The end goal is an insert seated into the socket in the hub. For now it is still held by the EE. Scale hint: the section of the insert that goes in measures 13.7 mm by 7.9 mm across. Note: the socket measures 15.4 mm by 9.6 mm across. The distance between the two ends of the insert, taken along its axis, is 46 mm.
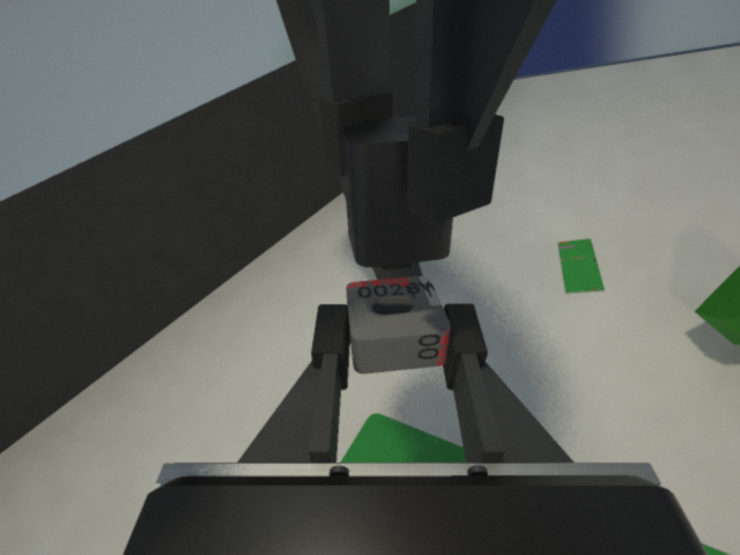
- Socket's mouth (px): (392, 305)
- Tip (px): (396, 263)
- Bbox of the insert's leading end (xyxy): [378, 256, 414, 270]
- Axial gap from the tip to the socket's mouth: 14.2 mm
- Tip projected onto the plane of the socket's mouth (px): (396, 295)
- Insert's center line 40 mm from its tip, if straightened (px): (398, 148)
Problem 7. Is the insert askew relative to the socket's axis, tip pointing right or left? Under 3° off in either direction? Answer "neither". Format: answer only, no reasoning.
neither
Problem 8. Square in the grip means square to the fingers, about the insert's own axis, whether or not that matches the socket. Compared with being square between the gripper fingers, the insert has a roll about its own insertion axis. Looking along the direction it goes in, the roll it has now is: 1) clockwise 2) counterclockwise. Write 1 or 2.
1
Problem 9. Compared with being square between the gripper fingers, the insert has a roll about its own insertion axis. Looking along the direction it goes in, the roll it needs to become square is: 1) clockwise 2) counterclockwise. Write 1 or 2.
2
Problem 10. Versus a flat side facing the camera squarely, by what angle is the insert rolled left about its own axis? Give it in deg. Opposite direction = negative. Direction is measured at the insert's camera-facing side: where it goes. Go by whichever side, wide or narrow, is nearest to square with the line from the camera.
-13.3
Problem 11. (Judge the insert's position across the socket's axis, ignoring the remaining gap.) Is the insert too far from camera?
Yes
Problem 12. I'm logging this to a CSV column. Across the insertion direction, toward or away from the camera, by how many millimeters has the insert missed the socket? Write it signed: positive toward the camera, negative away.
-5.9
